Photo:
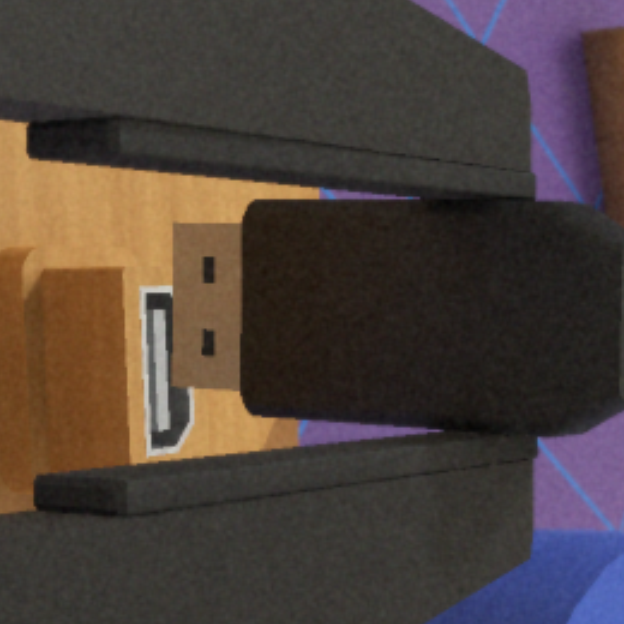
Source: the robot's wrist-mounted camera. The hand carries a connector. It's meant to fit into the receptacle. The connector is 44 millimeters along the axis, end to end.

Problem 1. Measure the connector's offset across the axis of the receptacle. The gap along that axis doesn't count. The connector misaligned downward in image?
No
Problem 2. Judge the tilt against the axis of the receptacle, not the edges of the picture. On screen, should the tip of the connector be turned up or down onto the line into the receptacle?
down
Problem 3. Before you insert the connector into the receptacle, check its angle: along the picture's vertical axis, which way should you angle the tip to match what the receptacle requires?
Down
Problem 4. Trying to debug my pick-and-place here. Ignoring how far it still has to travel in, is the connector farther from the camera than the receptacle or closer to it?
Closer
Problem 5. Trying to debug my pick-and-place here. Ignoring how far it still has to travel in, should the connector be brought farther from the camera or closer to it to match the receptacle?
Farther
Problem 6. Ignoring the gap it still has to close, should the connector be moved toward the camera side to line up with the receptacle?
No
